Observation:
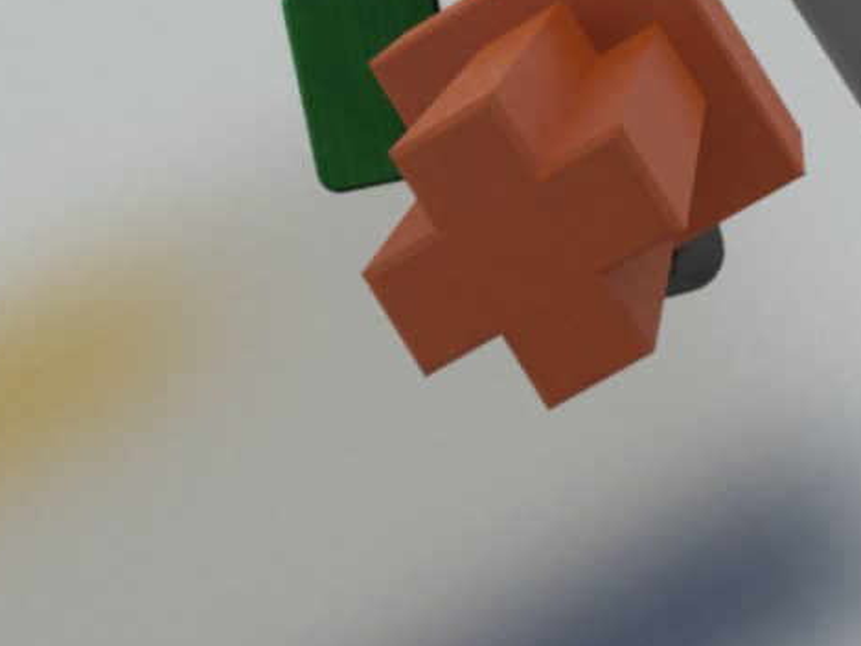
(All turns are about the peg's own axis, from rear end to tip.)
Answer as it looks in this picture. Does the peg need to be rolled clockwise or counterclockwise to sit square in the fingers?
Clockwise

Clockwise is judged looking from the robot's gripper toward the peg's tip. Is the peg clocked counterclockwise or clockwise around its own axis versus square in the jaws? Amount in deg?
17° clockwise

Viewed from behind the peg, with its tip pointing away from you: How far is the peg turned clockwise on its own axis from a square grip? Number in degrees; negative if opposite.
+17
